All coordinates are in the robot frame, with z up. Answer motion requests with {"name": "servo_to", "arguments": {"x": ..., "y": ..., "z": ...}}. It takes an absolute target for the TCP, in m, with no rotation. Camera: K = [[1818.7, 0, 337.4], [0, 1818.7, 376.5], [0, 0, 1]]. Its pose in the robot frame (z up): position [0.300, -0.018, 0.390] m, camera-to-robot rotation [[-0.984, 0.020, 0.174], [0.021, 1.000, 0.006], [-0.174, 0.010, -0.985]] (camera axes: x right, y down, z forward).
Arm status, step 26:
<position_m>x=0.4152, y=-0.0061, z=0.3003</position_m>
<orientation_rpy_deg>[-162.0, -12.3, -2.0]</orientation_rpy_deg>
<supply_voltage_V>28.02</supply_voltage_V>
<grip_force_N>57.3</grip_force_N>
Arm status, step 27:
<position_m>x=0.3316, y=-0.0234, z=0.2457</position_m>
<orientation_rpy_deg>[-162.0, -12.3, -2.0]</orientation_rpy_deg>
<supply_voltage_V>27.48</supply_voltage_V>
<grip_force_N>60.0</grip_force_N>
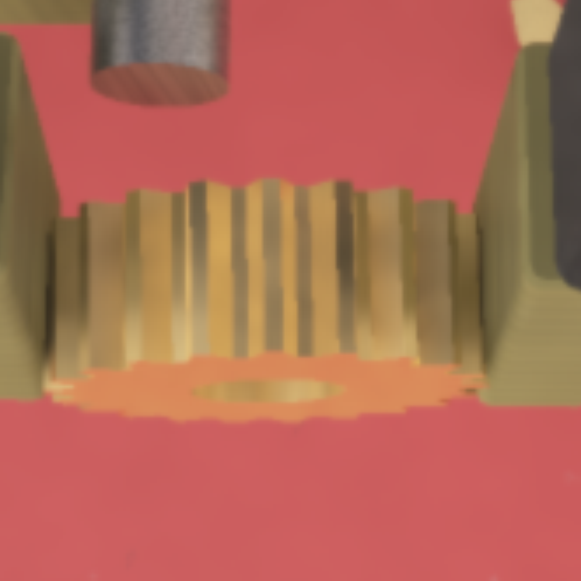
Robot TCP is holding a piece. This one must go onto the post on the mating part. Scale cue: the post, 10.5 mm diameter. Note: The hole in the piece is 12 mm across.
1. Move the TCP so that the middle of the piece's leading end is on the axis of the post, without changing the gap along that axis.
{"name": "servo_to", "arguments": {"x": 0.3378, "y": -0.0250, "z": 0.2548}}
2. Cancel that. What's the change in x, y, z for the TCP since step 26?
x=-0.0836, y=-0.0173, z=-0.0546
